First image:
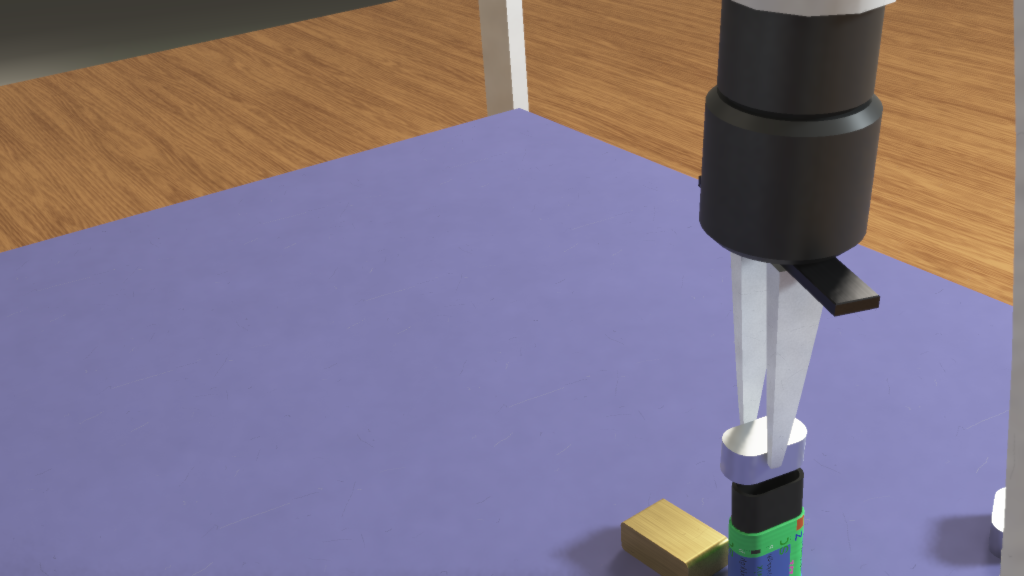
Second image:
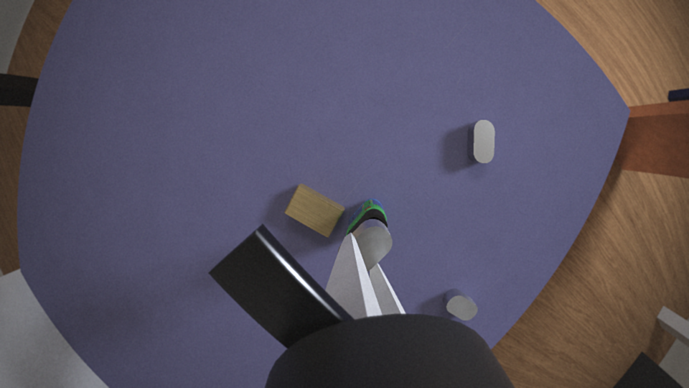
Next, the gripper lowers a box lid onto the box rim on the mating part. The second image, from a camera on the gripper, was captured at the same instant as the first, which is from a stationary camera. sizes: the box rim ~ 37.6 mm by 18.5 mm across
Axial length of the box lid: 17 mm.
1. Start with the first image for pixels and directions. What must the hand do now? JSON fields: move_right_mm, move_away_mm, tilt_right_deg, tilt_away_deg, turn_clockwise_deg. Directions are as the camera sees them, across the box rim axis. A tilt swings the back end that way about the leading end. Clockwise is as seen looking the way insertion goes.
{"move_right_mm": 3.1, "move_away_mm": 2.3, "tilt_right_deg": -3, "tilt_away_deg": 3, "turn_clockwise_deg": -3}
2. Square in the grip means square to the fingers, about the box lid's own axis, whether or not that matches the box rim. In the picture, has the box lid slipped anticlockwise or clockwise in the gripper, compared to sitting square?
anticlockwise
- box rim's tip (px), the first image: [767, 478]
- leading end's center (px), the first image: [761, 463]
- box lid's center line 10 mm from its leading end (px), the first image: [763, 447]
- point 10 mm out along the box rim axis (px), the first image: [768, 461]
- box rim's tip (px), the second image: [366, 236]
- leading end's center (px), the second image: [362, 243]
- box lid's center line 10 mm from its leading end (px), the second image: [363, 249]
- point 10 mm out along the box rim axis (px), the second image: [366, 240]
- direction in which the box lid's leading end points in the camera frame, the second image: [0.00, -0.19, 0.98]
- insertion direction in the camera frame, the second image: [0.06, -0.14, 0.99]
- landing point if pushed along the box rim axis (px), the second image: [362, 239]
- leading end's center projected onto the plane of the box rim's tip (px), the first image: [761, 481]
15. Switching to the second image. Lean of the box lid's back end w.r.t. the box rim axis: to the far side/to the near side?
far side
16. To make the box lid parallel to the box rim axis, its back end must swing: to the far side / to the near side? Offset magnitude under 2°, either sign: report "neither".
near side
